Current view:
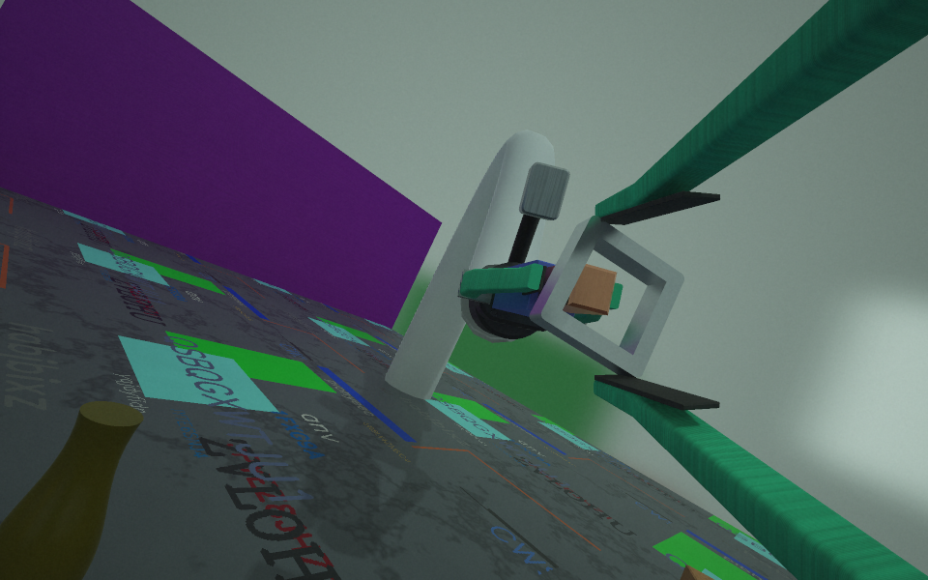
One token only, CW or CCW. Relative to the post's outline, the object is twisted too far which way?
CW

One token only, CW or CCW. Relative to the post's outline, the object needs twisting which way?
CCW

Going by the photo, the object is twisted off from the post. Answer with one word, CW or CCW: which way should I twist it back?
CCW

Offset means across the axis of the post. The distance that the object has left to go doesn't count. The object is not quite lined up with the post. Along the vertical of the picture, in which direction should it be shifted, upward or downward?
Upward

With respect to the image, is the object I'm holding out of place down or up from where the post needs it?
down

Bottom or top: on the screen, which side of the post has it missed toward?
bottom

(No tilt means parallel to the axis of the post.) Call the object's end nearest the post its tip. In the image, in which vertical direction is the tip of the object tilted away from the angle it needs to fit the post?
Down

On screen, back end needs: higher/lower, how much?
Lower, 5°

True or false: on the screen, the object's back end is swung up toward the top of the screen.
True

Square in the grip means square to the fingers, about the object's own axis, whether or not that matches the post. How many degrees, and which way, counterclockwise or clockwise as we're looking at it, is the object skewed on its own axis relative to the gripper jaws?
31 degrees clockwise

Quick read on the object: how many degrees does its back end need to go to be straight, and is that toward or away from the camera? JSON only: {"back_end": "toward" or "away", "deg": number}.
{"back_end": "toward", "deg": 2}

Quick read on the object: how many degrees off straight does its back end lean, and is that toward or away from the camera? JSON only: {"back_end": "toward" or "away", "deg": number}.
{"back_end": "away", "deg": 2}

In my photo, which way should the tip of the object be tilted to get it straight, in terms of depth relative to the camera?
Away from the camera

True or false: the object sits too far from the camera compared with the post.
False
